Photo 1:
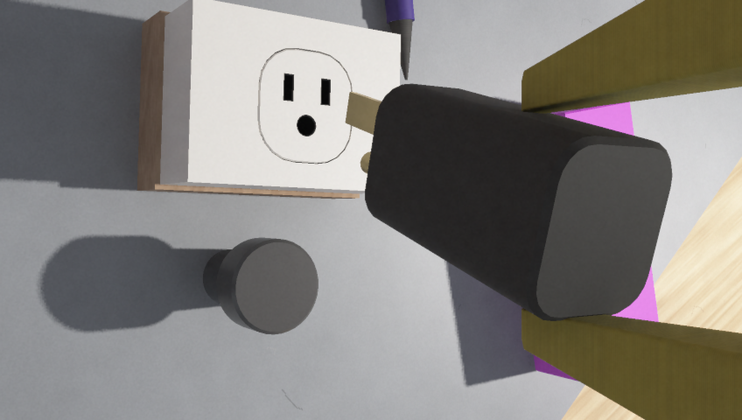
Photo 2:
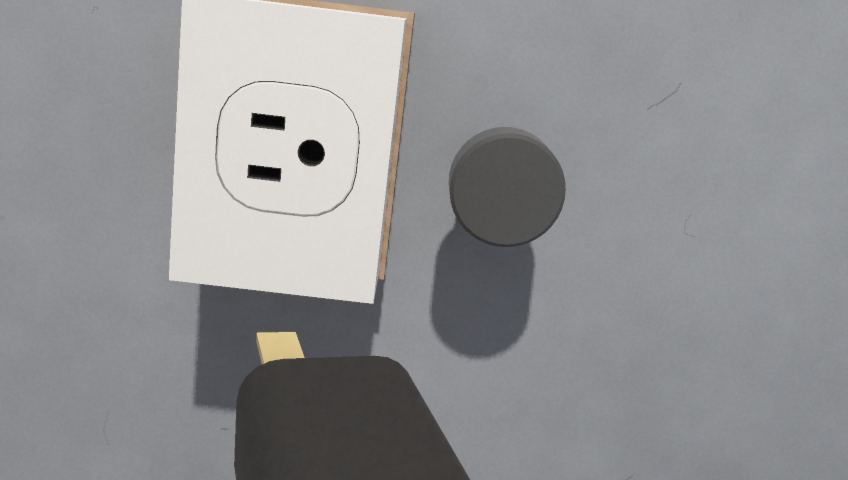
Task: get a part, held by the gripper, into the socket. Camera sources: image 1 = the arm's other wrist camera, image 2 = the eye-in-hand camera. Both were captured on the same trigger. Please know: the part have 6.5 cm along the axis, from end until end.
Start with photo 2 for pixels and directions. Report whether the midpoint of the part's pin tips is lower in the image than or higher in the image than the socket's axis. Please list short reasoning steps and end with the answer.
Leading end at [304, 369], socket at [287, 150]
Gap along the axis ≈ 75.5 mm
Pushed straight in, it lands at [346, 249]
Its miss has a component of 99.2 px down in the image
Scale that way ≈ 3.96 px/mm
Offset = 99.2 / 3.96 = 25.1 mm
So: lower
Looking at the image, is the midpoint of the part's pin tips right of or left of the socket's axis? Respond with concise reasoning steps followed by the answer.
Leading end at [304, 369], socket at [287, 150]
Gap along the axis ≈ 75.5 mm
Pushed straight in, it lands at [346, 249]
Its miss has a component of 55.7 px right
Scale that way ≈ 4.04 px/mm
Offset = 55.7 / 4.04 = 13.8 mm
So: right
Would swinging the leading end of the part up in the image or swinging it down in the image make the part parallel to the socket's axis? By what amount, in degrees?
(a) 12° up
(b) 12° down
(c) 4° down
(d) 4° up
c
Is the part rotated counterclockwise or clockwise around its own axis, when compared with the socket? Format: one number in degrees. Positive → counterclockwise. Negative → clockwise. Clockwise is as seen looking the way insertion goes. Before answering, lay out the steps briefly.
Across its leading end, its midline runs from [255, 371] to [352, 367]
Matched to the socket, that would run from [255, 370] to [352, 369]
So it's rolled about 2° counterclockwise
So: 2
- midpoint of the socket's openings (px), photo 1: [307, 106]
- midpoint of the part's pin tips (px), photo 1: [373, 134]
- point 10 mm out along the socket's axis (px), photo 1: [322, 102]
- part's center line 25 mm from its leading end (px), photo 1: [440, 162]
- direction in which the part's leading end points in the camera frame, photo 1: [-0.48, -0.29, 0.83]
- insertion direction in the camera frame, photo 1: [-0.53, 0.00, 0.85]
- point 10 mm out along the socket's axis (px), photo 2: [280, 156]
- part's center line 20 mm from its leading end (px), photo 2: [325, 429]
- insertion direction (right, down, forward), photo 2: [0.01, -0.26, 0.97]
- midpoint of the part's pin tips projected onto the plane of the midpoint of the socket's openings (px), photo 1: [233, 155]
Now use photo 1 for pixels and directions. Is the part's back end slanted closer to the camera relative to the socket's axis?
yes
